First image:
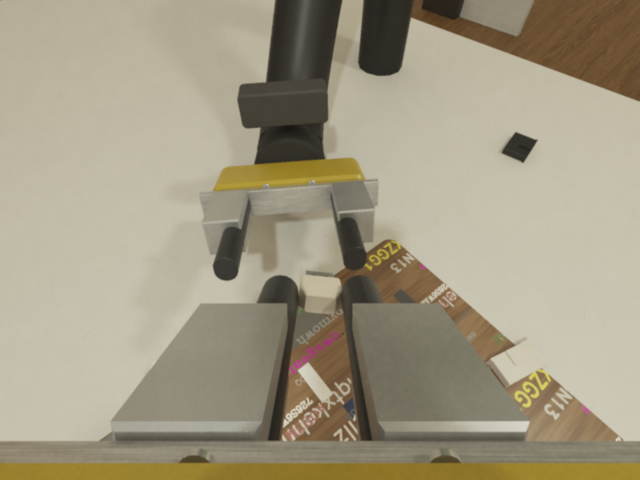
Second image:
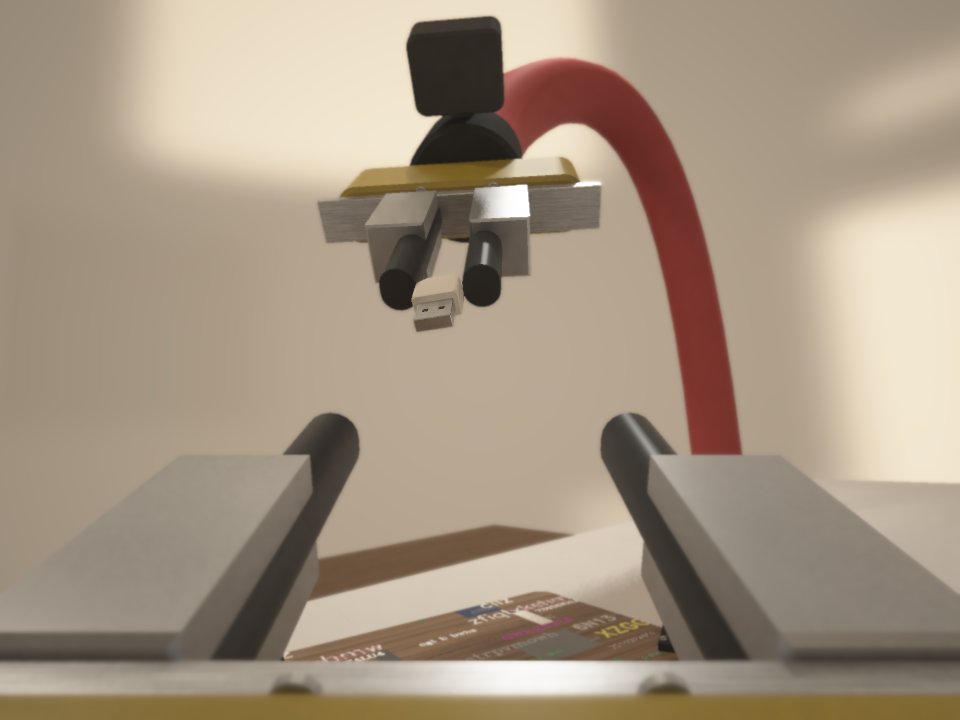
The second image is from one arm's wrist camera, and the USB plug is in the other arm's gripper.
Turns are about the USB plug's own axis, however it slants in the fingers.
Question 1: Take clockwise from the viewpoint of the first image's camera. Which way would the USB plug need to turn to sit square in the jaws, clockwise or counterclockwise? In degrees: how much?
counterclockwise, 7°
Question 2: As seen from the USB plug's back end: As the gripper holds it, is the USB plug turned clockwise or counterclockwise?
clockwise
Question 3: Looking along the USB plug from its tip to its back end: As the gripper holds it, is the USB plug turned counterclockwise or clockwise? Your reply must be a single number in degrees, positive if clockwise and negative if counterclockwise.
-7
